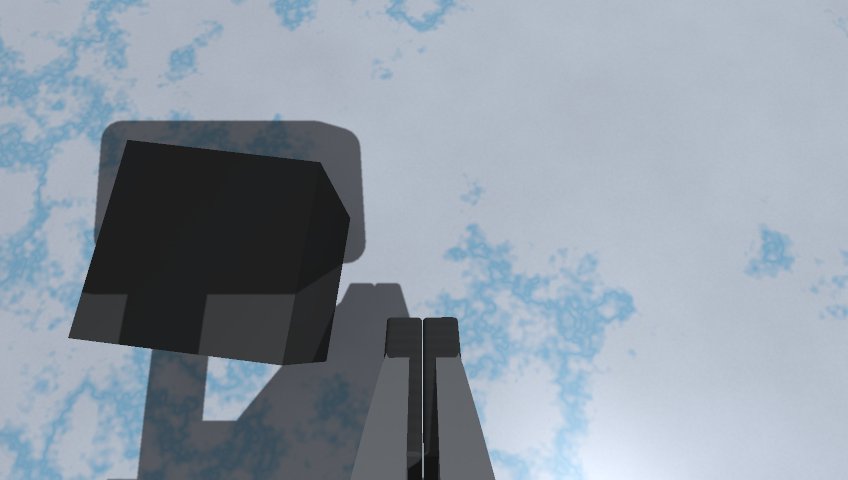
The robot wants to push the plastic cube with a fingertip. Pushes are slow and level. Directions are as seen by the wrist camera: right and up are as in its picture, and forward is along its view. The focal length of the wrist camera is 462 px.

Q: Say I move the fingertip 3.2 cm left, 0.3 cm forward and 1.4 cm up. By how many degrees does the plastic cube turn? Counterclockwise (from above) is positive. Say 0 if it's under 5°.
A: 0
